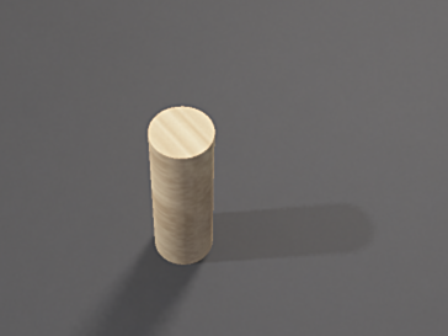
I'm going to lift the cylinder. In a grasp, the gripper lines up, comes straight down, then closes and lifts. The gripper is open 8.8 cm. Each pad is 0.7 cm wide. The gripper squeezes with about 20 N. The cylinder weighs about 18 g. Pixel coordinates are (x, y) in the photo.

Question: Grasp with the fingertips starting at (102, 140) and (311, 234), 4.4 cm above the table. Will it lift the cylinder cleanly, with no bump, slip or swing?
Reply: Yes
